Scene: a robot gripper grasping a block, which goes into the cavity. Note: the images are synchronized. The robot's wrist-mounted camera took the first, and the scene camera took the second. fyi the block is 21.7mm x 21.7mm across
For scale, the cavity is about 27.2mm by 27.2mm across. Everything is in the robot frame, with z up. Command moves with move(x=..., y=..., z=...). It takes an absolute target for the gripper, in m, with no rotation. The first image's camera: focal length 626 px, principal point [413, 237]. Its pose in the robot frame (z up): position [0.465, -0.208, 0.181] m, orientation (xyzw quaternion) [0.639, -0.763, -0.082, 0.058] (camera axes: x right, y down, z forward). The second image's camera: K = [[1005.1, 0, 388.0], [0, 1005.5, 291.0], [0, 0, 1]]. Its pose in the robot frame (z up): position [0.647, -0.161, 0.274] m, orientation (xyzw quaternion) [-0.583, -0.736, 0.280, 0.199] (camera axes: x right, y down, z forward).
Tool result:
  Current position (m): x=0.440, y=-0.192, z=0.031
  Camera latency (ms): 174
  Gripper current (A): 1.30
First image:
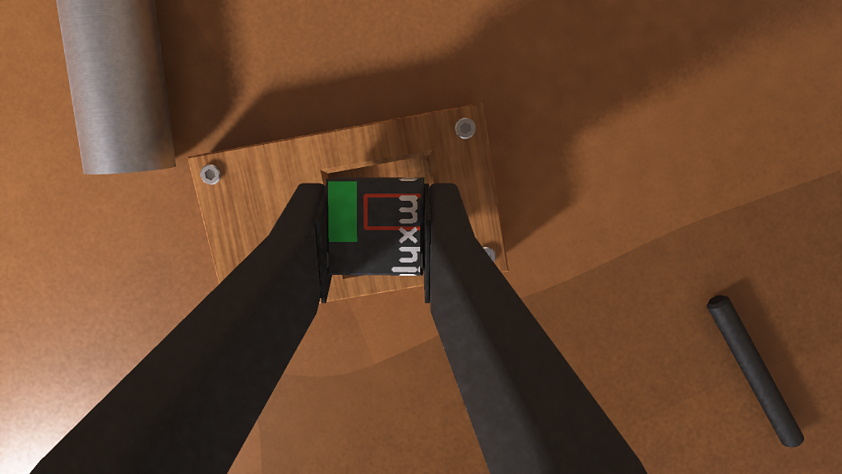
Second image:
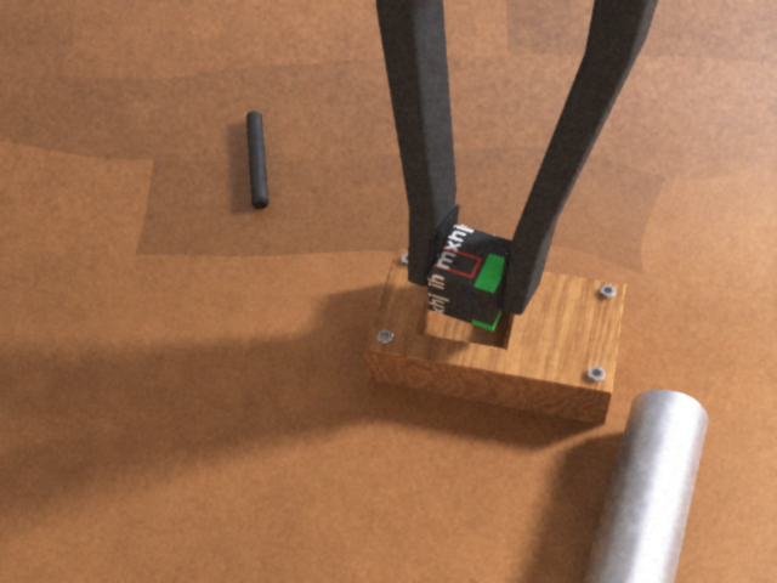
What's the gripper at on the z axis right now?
0.031
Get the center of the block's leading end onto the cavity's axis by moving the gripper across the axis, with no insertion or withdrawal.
move(x=0.440, y=-0.193, z=0.031)
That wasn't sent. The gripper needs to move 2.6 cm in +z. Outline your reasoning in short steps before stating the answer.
Now at x=0.440, y=-0.192, z=0.031
Move by x=0.000, y=0.000, z=0.026
x: 0.440 + 0.000 = 0.440
y: -0.192 + 0.000 = -0.192
z: 0.031 + 0.026 = 0.057
Answer: move(x=0.440, y=-0.192, z=0.057)
